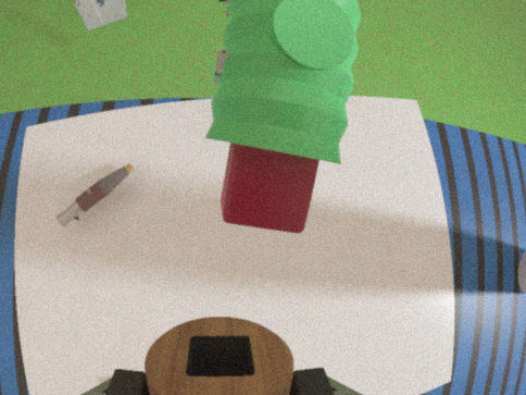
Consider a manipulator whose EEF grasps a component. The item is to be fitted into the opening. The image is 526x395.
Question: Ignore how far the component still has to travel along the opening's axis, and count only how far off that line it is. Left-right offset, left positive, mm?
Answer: -7 mm
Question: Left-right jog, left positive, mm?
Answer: 7 mm
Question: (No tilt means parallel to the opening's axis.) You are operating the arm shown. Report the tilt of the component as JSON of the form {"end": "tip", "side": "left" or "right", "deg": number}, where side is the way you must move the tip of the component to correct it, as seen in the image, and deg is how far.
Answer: {"end": "tip", "side": "right", "deg": 10}
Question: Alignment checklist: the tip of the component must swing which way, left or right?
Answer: right
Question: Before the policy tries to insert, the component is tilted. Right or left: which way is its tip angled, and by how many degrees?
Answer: Left, 10 degrees
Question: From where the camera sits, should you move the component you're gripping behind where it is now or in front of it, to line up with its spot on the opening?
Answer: In front
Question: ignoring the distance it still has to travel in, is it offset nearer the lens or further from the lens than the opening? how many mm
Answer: further from the lens, 1 mm
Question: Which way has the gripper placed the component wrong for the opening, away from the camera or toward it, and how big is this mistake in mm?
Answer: Away from the camera, 1 mm.
